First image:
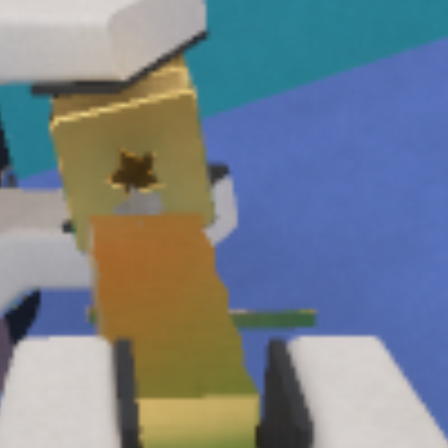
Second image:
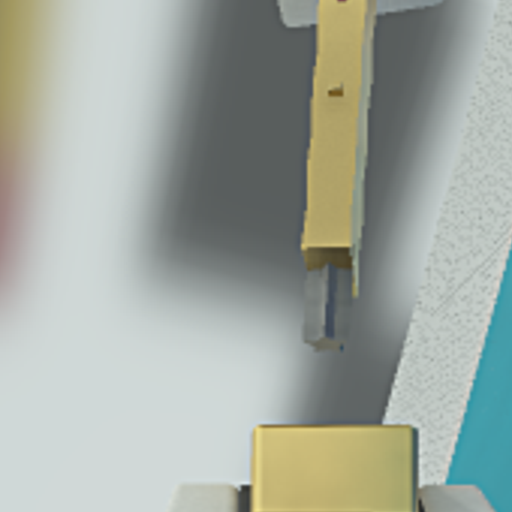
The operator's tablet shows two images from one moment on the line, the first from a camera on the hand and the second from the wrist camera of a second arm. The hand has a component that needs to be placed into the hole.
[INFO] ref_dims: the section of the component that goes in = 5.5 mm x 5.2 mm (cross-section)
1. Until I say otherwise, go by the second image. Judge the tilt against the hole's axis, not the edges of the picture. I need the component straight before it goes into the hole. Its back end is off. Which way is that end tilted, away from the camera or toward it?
Away from the camera.
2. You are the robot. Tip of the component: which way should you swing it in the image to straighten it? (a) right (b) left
a
